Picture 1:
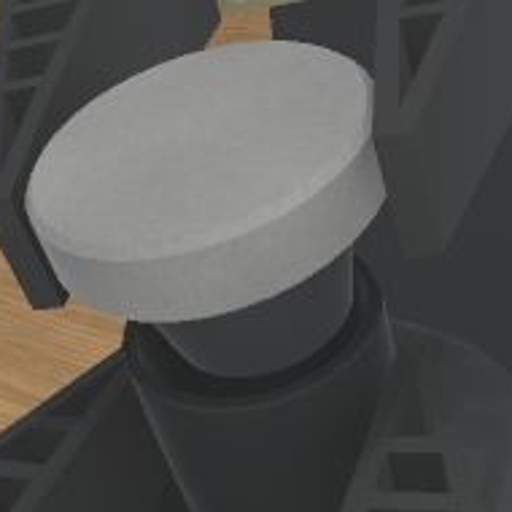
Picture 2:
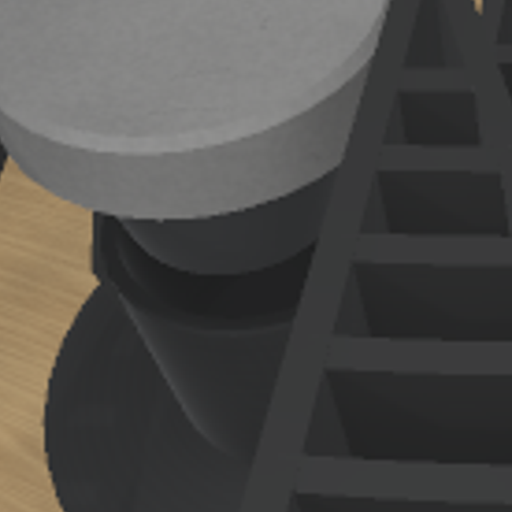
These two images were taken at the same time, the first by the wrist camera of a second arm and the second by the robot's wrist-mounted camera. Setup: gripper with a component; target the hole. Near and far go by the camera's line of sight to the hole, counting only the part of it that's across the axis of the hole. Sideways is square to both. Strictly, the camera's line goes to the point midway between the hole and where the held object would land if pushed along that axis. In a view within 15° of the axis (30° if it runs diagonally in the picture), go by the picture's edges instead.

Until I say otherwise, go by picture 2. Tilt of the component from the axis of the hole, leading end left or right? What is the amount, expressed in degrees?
left, 5°

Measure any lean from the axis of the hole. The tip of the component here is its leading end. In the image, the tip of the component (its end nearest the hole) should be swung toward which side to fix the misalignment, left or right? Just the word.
right

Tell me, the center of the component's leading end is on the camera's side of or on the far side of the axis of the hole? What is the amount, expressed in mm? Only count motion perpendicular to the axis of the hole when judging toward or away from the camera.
far side, 2 mm

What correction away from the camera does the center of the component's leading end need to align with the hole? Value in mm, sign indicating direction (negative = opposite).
-2
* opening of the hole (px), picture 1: (249, 312)
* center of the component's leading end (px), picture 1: (262, 308)
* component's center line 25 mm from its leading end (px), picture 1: (197, 137)
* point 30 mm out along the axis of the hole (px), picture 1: (189, 97)
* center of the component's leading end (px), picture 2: (233, 191)
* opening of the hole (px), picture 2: (253, 204)
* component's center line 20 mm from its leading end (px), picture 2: (192, 43)
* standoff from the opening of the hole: 1 mm
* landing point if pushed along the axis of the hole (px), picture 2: (236, 198)
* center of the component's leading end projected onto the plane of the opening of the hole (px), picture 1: (264, 315)
